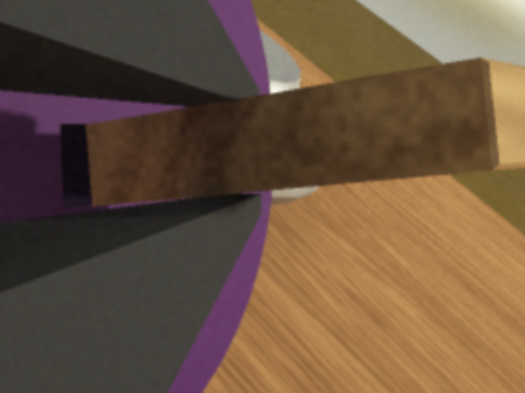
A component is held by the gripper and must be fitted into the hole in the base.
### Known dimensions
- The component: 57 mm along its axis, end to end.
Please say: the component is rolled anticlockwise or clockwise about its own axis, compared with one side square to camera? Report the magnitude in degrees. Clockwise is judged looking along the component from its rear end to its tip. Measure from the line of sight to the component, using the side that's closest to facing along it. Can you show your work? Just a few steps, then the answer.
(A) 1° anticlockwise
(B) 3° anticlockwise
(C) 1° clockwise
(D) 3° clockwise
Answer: Across its tip, its midline runs from [128, 129] to [134, 198]
Square to the camera, that would run from [127, 129] to [136, 198]
So it's rolled about 3° clockwise
Final answer: D
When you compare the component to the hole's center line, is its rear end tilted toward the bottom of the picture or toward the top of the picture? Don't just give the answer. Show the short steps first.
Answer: Tip at [131, 164]
50 mm back along its center line: [460, 122]
If it were straight, that would be at [463, 160]
The difference has a component of 37.7 px toward the top of the picture
At about 8.85 px/mm, that's 37.7 / 8.85 = 4.3 mm
Its rear end leans asin(4.3 / 50) = 5° that way, so its tip points toward the bottom of the picture
Final answer: up
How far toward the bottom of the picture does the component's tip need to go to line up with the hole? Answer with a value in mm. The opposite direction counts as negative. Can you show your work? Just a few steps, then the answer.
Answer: Tip at [131, 164], hole at [108, 162]
Gap along the axis ≈ 7.0 mm
Pushed straight in, it lands at [97, 164]
Its miss has a component of 2.0 px toward the bottom of the picture
Scale that way ≈ 6.53 px/mm
Offset = 2.0 / 6.53 = 0.3 mm
Final answer: -0.3
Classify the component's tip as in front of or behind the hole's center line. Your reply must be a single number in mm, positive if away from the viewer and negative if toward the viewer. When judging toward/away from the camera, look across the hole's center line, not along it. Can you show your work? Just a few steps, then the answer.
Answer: Tip at [131, 164], hole at [108, 162]
Gap along the axis ≈ 7.0 mm
Pushed straight in, it lands at [97, 164]
Its miss has a component of 10.6 px toward the viewer
Scale that way ≈ 4.55 px/mm
Offset = 10.6 / 4.55 = 2.3 mm
Final answer: -2.3
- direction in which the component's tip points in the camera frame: [-0.79, 0.10, 0.60]
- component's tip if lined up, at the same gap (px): [142, 161]
